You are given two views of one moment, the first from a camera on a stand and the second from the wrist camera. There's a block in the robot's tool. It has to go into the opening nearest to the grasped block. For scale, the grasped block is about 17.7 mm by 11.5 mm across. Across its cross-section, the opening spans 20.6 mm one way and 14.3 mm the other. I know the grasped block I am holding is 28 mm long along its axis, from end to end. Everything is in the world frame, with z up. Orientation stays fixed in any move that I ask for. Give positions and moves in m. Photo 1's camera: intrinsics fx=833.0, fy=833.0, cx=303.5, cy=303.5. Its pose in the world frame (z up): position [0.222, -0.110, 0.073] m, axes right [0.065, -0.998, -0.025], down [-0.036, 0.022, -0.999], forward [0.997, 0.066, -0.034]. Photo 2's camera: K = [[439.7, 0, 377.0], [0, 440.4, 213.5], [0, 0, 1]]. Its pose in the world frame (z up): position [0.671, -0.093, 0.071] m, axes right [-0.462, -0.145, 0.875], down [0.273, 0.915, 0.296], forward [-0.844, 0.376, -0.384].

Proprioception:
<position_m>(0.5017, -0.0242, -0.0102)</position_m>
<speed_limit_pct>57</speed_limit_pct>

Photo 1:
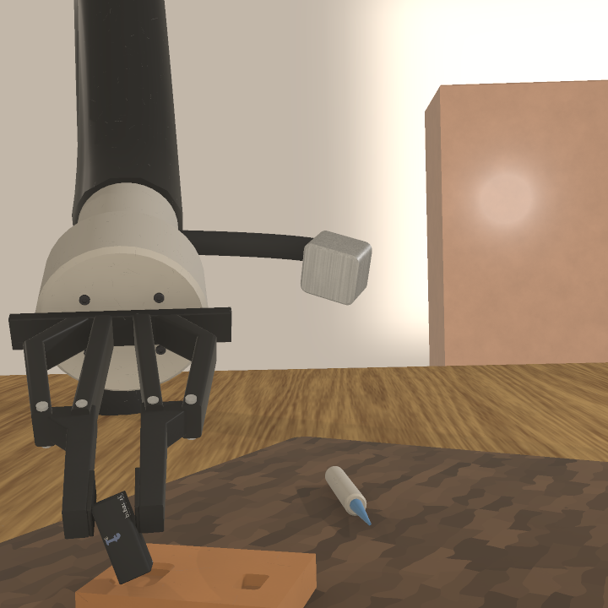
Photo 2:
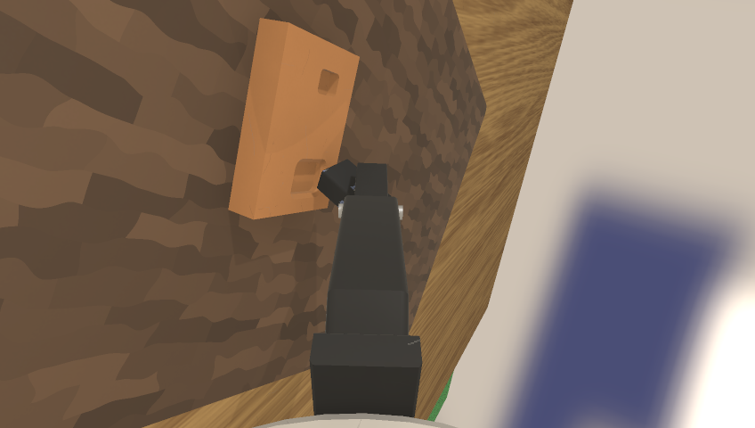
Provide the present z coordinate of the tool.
-0.0102
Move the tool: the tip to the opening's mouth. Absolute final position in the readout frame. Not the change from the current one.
(0.5135, -0.0229, -0.0144)
